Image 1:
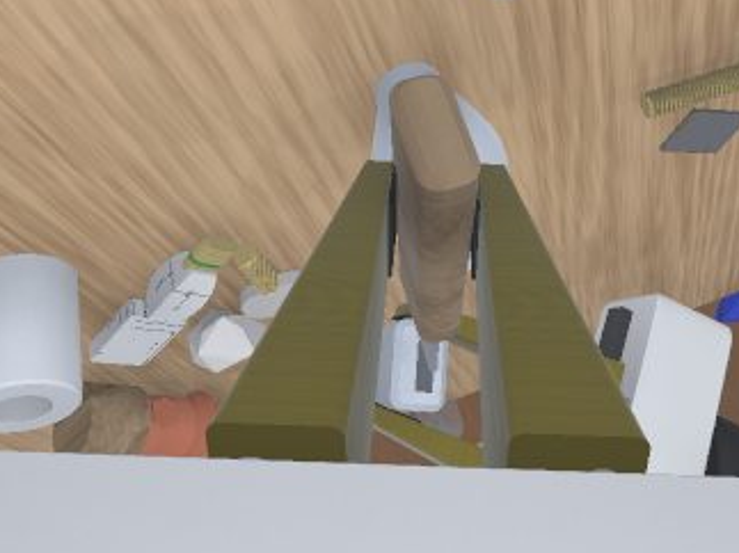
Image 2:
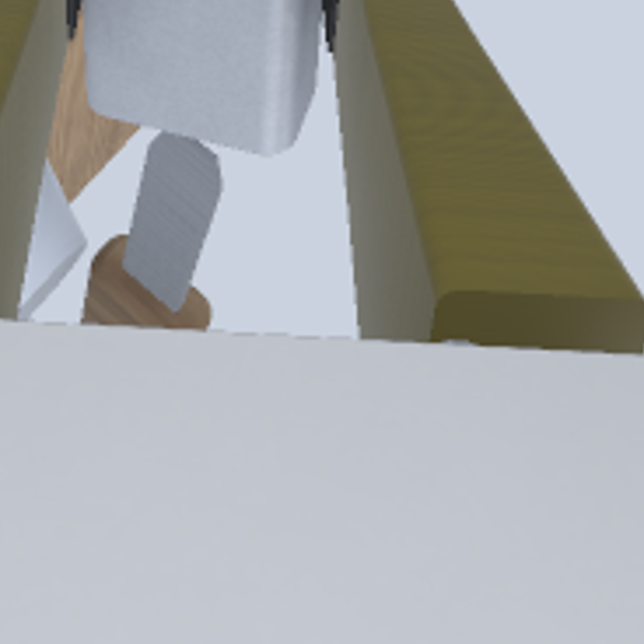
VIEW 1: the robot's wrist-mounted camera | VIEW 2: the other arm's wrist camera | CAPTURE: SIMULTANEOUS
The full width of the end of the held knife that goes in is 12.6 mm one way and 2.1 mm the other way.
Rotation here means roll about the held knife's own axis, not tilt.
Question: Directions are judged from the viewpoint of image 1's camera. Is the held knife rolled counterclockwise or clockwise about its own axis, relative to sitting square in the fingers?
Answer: counterclockwise
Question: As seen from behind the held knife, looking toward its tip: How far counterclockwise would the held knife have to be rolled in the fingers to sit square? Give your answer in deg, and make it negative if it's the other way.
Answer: -19
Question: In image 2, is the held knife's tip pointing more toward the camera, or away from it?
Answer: toward
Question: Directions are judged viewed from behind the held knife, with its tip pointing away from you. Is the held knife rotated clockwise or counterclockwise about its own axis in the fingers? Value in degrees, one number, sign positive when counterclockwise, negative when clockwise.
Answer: 19
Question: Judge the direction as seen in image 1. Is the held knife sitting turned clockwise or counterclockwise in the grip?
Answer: counterclockwise
